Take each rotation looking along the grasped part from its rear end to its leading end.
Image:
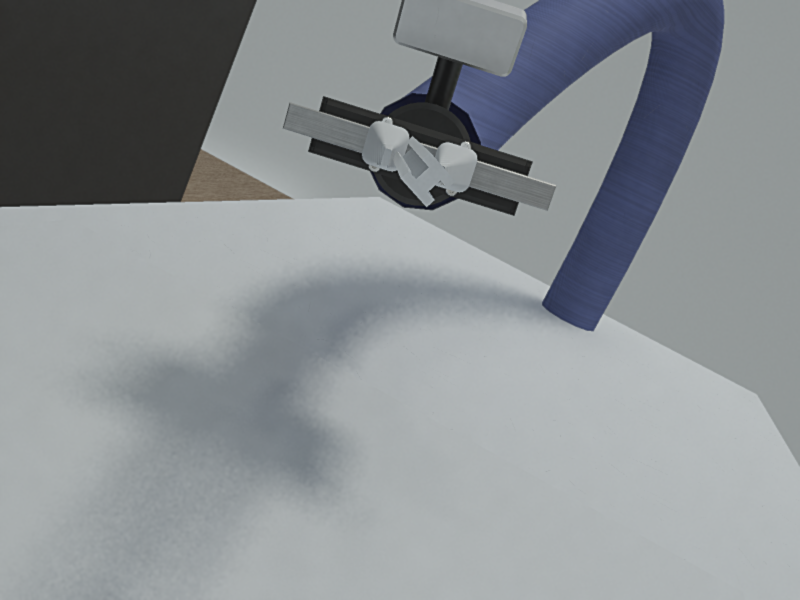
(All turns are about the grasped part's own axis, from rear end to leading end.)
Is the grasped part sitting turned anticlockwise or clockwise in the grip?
Anticlockwise
